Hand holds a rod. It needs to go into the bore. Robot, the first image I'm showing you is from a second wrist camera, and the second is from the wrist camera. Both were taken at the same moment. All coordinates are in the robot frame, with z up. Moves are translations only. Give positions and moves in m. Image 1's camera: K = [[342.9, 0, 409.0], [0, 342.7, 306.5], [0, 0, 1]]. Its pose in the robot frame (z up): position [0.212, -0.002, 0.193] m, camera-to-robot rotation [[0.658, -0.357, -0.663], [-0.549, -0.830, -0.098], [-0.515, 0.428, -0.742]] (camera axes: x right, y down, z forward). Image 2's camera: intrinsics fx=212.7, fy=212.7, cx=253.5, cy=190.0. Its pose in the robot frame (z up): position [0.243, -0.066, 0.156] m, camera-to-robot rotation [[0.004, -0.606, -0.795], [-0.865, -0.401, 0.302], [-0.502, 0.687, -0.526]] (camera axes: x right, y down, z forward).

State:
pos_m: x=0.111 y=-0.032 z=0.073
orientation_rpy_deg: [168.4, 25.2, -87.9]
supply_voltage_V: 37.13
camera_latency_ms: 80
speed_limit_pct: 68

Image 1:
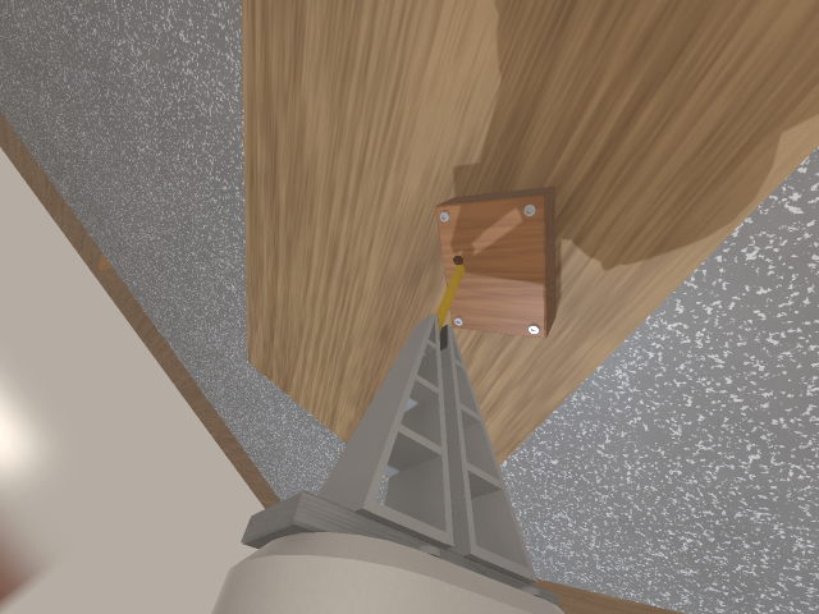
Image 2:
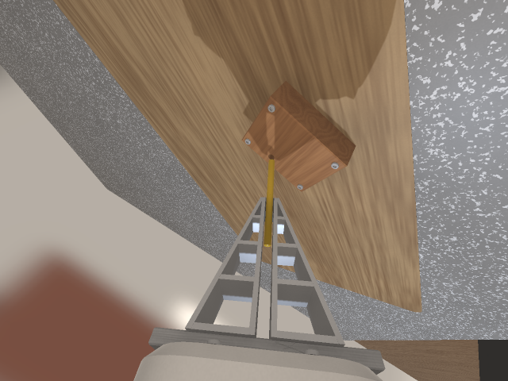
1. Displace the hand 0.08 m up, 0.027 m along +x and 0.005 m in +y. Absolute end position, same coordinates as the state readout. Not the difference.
x=0.138 y=-0.027 z=0.153
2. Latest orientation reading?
[168.4, 25.2, -87.9]
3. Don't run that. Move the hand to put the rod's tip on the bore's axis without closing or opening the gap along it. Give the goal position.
x=0.108 y=-0.029 z=0.073
